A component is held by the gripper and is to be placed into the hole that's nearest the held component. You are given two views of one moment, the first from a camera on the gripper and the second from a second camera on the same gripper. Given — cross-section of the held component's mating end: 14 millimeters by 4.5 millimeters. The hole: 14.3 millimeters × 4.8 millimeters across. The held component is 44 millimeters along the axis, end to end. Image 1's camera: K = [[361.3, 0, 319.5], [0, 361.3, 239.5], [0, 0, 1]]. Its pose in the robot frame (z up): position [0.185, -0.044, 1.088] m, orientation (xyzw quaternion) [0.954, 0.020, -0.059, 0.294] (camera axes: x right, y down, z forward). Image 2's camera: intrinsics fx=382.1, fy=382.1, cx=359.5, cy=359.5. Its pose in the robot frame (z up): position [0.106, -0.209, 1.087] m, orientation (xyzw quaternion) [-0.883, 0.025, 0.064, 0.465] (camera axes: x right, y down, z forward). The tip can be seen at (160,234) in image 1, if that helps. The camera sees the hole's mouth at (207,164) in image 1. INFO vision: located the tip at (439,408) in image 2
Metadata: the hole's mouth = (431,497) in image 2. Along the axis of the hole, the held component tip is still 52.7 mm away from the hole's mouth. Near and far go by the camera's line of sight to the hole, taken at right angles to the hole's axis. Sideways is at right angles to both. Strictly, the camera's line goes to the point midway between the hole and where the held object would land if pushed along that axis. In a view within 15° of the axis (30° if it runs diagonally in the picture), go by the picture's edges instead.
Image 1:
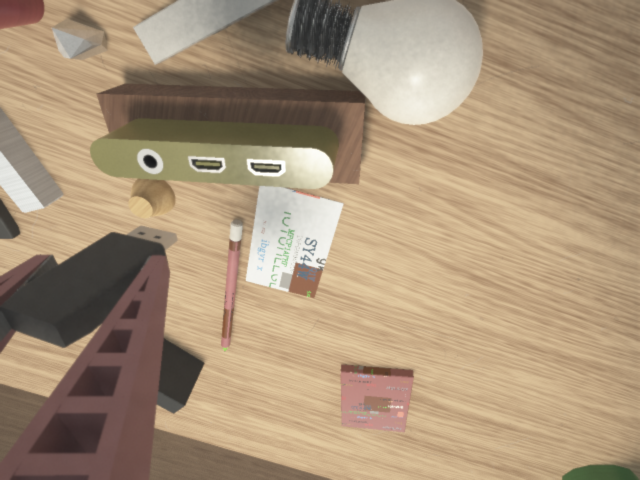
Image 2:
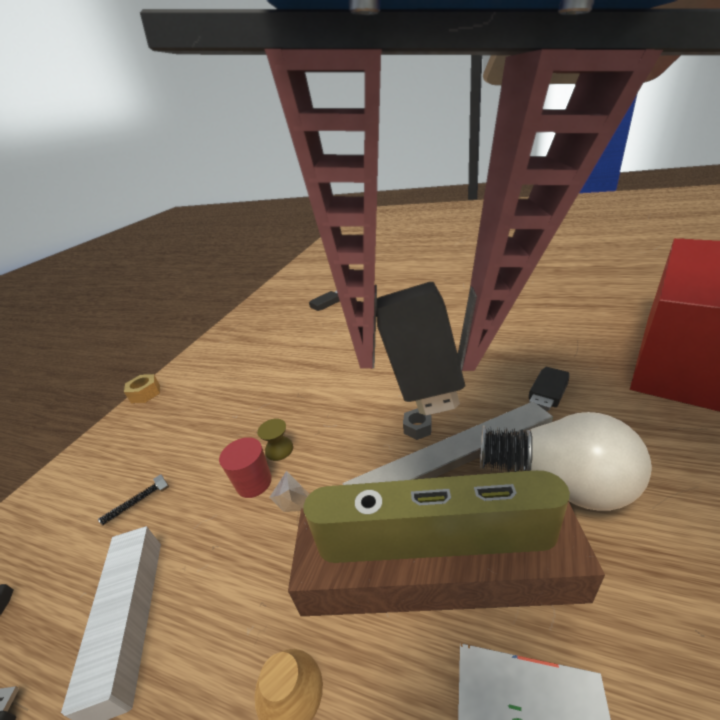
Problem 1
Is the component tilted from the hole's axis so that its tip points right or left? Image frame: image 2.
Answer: Right
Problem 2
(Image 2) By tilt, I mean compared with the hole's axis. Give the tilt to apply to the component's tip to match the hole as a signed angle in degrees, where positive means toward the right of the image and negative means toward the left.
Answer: -12°
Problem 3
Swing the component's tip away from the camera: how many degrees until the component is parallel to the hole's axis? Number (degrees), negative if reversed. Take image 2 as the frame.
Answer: 1
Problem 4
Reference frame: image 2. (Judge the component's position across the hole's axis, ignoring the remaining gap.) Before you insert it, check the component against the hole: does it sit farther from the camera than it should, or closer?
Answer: Closer
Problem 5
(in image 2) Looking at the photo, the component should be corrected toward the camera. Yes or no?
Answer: No
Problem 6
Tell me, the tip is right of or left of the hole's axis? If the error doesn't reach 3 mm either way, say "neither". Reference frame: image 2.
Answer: Right
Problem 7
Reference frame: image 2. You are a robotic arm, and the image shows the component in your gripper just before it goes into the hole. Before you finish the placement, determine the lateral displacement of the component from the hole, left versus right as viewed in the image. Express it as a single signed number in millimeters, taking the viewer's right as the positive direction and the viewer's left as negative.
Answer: +4.4 mm
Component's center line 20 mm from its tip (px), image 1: (112,269)
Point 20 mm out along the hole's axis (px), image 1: (188,184)
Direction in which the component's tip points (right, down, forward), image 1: [0.32, -0.50, 0.80]
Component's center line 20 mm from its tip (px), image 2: (425,361)
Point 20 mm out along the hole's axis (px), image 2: (429,466)
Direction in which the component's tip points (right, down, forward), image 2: [0.33, 0.80, 0.50]
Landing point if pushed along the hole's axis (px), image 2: (441,501)
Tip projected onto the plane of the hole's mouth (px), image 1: (217,170)
